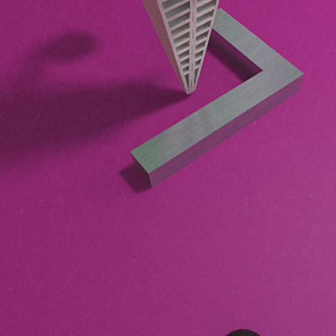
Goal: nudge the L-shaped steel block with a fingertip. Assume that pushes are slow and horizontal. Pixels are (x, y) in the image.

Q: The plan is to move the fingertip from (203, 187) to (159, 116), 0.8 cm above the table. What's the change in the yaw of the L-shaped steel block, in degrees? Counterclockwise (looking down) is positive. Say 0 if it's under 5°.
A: -27

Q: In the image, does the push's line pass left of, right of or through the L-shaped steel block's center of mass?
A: Left of it

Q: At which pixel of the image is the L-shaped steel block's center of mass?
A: (229, 90)

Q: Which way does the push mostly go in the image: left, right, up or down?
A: up
